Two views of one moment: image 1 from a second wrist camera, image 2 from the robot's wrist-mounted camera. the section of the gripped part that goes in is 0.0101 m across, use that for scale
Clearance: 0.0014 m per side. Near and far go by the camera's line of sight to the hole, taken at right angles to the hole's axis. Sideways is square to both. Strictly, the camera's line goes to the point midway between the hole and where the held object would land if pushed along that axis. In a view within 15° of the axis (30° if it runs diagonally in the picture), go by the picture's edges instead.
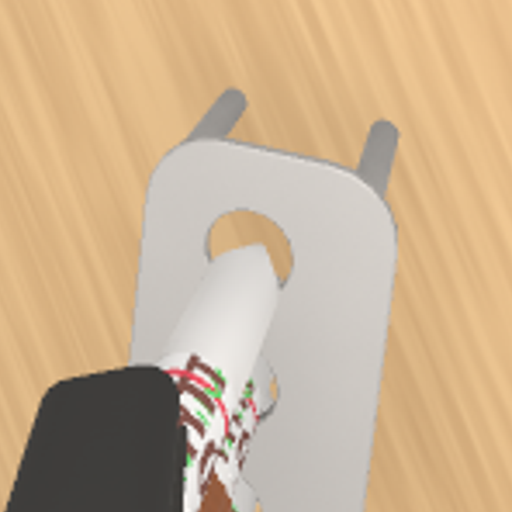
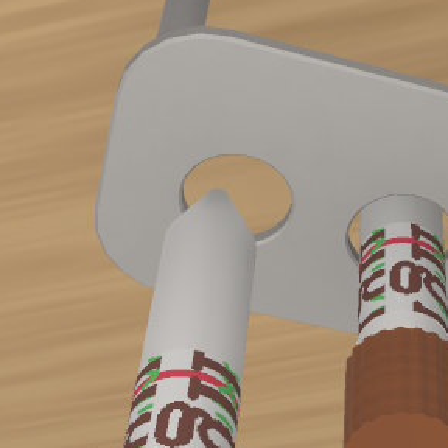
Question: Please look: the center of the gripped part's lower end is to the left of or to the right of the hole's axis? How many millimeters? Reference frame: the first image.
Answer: 1 mm right

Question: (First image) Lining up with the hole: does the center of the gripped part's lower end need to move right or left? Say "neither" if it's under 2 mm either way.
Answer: neither

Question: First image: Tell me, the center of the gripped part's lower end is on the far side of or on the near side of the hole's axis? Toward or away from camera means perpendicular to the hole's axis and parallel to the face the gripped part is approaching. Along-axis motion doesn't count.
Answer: Near side

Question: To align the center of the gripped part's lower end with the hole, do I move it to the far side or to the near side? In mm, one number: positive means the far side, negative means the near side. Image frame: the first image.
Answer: 3

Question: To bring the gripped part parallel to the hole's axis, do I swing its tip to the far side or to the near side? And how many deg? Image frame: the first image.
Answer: 0.0°
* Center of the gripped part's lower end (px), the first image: (258, 252)
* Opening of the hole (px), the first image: (247, 255)
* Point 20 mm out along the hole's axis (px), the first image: (207, 337)
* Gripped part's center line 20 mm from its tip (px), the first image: (219, 336)
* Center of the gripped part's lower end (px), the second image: (217, 197)
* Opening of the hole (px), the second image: (236, 201)
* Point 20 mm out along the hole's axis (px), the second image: (221, 313)
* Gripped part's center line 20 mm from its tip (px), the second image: (200, 311)
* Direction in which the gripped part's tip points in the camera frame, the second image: [-0.01, -0.68, 0.74]
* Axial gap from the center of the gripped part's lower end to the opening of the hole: 3 mm
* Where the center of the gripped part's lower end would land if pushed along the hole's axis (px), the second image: (219, 183)
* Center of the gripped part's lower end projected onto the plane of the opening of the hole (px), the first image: (262, 242)
